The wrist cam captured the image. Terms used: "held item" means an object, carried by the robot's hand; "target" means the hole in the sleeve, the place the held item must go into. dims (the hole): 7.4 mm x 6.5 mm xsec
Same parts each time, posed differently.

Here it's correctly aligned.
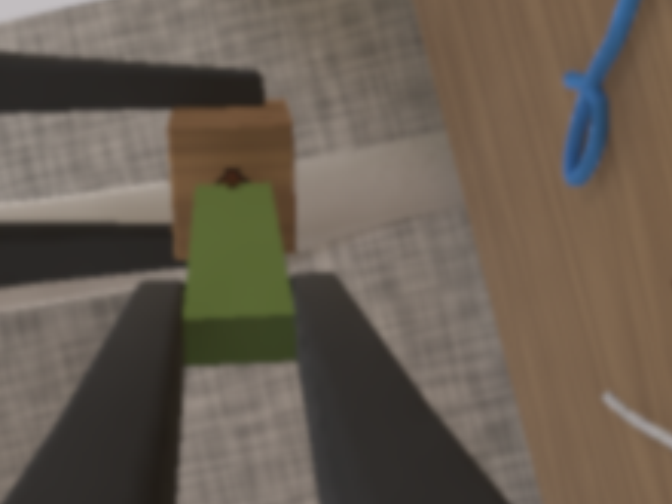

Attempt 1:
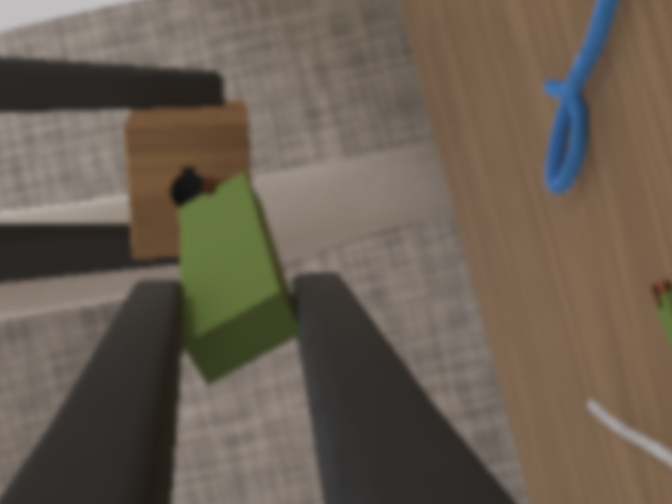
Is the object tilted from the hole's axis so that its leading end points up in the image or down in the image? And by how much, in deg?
0 deg
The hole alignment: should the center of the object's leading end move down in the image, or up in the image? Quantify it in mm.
up, 0.5 mm
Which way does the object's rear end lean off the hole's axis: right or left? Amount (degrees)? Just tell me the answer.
right, 2 deg
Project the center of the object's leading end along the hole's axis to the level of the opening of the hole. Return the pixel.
[218, 194]

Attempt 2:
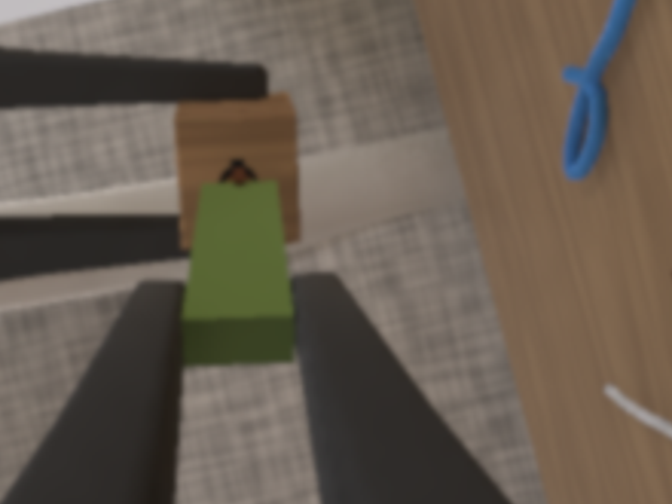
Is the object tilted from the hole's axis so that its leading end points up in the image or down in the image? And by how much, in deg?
0 deg
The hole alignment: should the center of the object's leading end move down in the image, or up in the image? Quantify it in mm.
0.0 mm
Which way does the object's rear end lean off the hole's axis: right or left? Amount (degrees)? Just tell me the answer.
left, 1 deg
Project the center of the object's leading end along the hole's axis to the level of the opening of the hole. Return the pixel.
[239, 183]

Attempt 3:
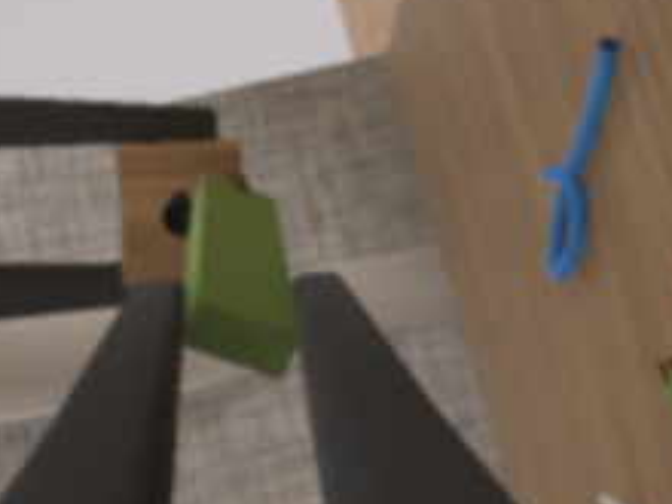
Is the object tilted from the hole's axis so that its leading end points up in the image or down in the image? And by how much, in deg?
up, 8 deg
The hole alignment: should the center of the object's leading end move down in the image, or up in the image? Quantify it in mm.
down, 3.9 mm
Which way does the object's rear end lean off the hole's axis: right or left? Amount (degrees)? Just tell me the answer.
0 deg
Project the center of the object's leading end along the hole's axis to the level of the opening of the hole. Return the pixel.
[233, 192]

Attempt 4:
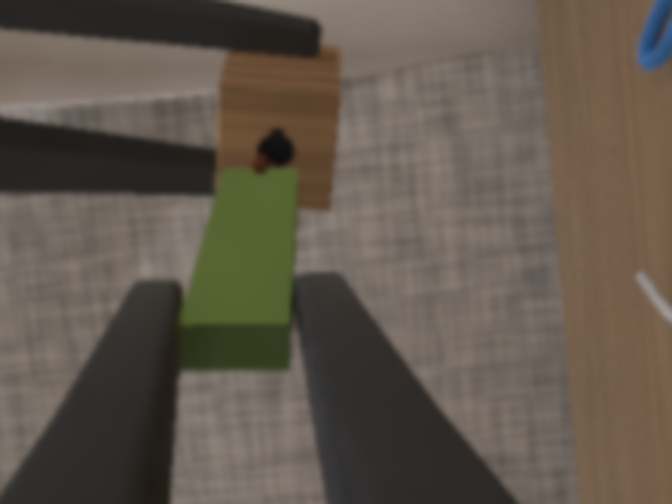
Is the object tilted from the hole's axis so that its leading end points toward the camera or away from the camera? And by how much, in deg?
away, 9 deg
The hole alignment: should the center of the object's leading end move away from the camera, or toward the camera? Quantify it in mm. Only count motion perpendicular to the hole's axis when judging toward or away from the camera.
0.0 mm
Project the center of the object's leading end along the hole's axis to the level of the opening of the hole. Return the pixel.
[265, 149]

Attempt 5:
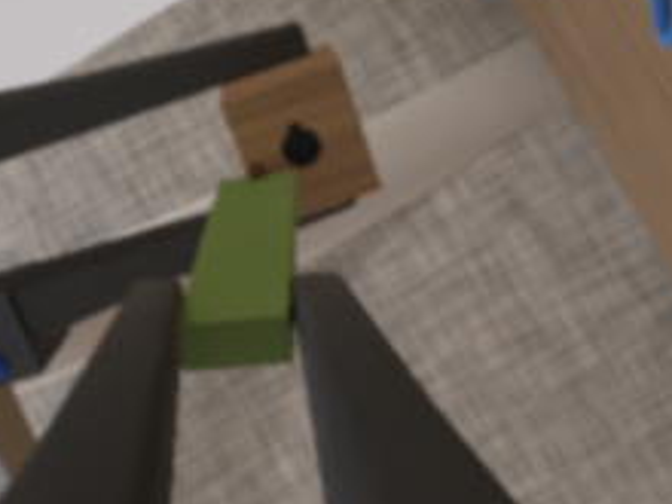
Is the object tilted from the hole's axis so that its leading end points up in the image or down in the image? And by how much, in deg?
up, 1 deg
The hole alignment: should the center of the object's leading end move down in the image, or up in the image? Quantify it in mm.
up, 5.8 mm
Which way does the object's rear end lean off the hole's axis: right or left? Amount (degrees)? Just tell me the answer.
left, 3 deg
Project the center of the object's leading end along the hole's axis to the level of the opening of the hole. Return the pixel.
[260, 183]
